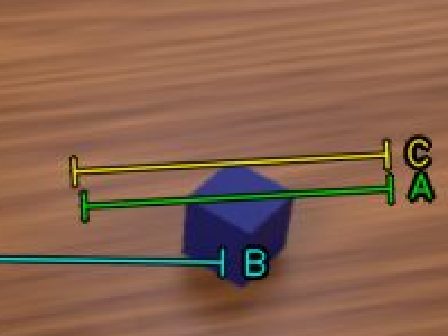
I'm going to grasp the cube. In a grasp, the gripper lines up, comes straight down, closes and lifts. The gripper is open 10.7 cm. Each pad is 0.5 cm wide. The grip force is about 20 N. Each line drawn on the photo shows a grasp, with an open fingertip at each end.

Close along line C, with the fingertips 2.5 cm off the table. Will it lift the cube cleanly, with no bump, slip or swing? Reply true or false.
false
